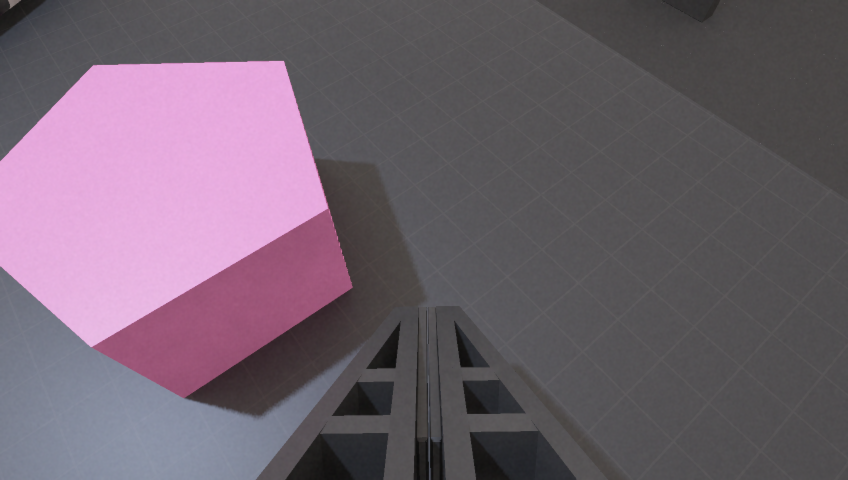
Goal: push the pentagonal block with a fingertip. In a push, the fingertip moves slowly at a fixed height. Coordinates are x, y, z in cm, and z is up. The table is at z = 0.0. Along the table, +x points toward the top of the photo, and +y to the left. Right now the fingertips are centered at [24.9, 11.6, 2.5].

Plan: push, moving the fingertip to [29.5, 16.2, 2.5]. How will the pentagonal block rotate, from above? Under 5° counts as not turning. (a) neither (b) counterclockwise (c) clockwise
b

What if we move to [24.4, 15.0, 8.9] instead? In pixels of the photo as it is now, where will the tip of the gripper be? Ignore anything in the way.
[16, 96]

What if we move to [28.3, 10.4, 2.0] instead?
[479, 199]

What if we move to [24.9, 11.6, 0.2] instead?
[428, 361]

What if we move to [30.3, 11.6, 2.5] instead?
[426, 125]

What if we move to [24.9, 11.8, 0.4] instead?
[421, 359]
